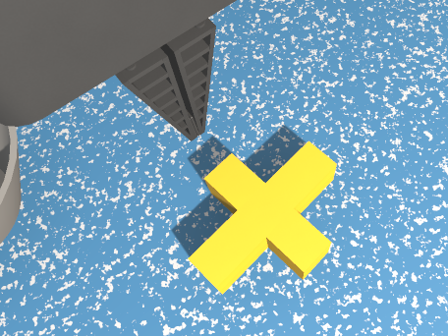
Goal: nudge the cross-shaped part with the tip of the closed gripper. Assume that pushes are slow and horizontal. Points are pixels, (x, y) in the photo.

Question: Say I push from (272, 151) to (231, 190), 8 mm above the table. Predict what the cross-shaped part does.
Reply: It slides, and turns counterclockwise by about 25° (seen from above).
